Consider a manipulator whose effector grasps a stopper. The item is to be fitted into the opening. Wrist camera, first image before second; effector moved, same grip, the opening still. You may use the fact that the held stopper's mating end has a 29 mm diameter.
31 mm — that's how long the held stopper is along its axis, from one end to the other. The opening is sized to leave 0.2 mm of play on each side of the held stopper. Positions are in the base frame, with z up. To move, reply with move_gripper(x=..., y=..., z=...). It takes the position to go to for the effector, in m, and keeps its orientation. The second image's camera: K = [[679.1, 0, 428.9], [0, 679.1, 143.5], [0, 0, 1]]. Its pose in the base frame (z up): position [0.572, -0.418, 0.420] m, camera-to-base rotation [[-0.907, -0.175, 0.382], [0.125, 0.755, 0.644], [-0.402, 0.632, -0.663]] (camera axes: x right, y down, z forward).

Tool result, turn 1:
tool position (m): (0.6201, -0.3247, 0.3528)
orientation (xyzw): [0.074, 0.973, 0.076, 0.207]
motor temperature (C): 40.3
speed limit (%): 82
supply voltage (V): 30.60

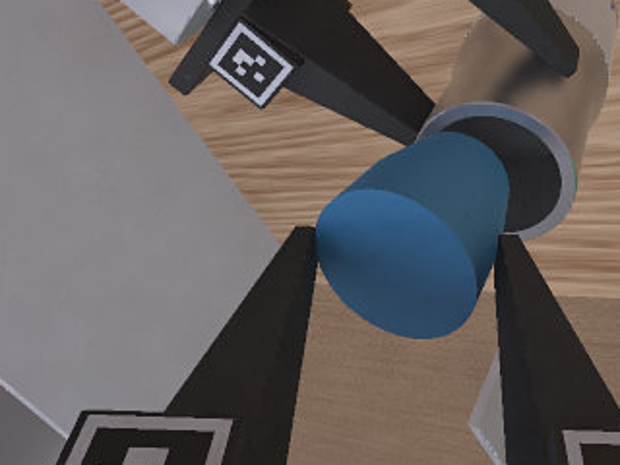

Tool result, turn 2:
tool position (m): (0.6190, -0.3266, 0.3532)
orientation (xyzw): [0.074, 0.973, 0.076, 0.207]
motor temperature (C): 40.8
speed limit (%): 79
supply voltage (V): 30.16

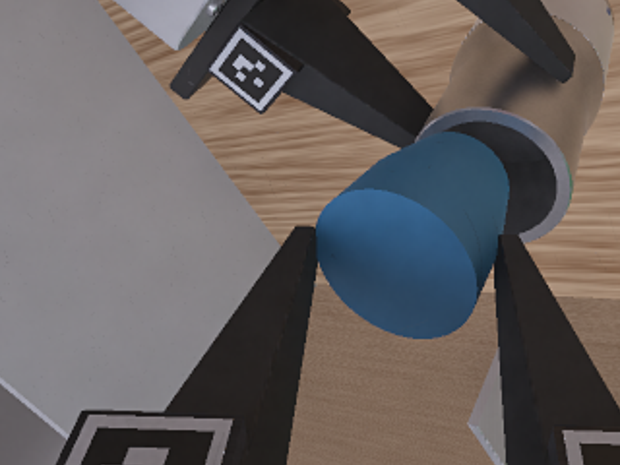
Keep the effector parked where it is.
move_gripper(x=0.6190, y=-0.3266, z=0.3532)
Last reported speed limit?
79%
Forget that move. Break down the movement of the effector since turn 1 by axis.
(-0.0011, -0.0019, 0.0004)
